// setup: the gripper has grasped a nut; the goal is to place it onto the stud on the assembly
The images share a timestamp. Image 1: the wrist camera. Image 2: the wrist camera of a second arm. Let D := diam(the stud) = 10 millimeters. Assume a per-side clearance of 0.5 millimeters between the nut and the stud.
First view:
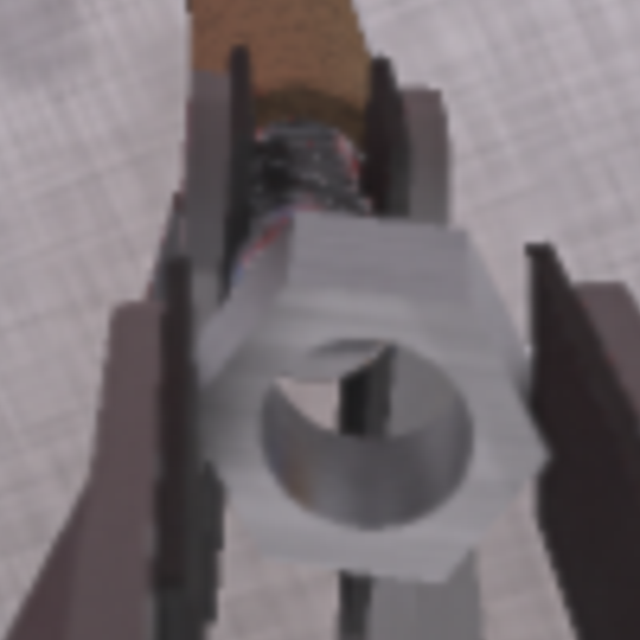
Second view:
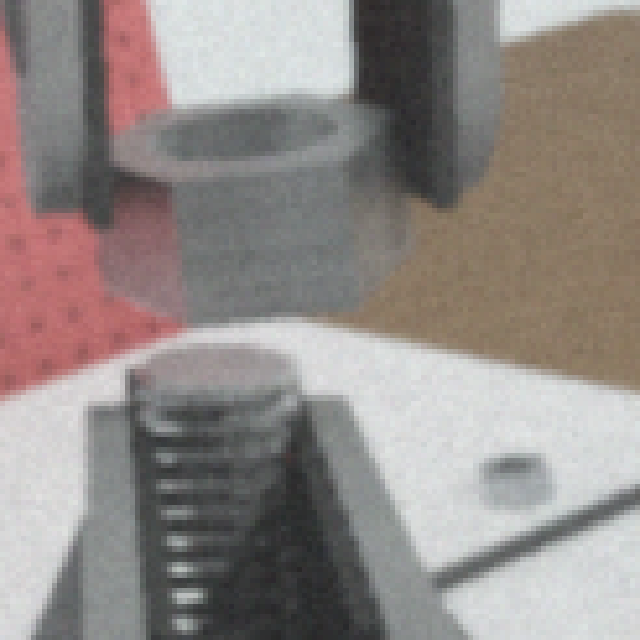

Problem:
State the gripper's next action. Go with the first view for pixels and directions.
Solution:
Swing the nut's tail end 7° right and 5° towards the camera, pivoting on its leading end. Move the nut 2.6 mm left and 0.8 mm towards the camera. Then slide it straight on.
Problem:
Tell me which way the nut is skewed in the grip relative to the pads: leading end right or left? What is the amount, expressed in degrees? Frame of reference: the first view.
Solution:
Right, 6°
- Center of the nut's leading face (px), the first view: x=368, y=349
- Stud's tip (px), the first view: x=313, y=304
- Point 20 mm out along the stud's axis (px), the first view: x=337, y=467
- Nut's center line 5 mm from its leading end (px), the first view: x=366, y=398
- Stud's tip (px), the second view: x=216, y=363
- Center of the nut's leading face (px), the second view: x=258, y=272
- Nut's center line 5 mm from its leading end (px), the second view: x=248, y=191
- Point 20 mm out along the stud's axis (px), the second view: x=201, y=27
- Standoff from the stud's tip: 5.4 mm
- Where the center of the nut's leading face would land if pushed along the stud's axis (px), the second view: x=262, y=362
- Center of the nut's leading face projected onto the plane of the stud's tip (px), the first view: x=360, y=310
